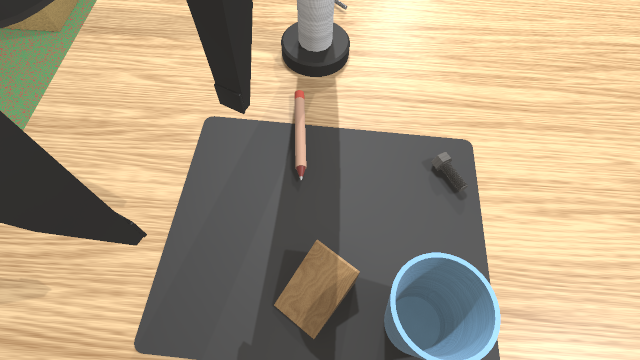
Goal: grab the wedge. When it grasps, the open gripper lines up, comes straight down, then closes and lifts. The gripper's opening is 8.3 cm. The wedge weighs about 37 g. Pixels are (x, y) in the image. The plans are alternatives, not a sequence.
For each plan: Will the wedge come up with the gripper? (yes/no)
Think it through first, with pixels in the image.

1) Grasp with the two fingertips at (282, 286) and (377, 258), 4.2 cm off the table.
Way in: clear.
Between the pads: nothing. They close 0.2 cm short of it.
Answer: no

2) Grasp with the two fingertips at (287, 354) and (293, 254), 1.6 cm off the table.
Way in: clear.
The fingers overlap it by 1.1 cm from their tips.
They meet a corner or a slope.
That's too steep for friction to hold.
Answer: no
